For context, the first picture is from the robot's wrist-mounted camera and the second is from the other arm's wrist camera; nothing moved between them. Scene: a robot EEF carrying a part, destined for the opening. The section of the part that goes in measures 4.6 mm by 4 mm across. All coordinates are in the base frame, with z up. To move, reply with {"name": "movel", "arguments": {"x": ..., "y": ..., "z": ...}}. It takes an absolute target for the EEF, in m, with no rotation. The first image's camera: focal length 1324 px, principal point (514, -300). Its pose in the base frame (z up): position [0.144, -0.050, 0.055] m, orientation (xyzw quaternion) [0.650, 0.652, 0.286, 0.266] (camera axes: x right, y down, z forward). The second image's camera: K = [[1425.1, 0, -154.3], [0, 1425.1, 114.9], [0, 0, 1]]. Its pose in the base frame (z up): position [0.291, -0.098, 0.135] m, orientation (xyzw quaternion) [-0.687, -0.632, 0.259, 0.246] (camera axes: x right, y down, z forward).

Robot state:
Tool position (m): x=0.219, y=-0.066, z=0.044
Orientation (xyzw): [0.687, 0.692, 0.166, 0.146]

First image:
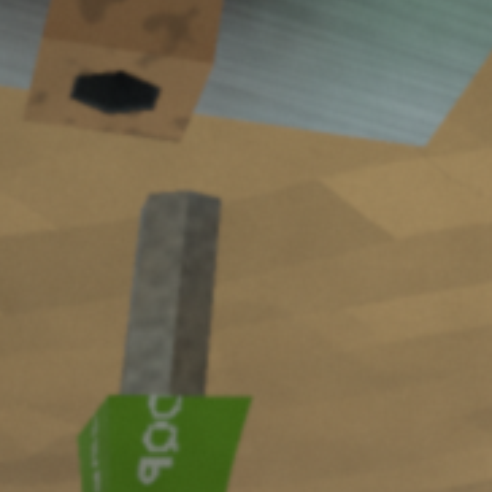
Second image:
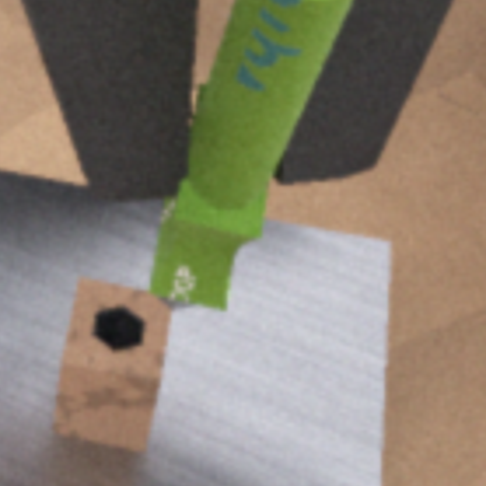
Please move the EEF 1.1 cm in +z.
{"name": "movel", "arguments": {"x": 0.219, "y": -0.066, "z": 0.055}}
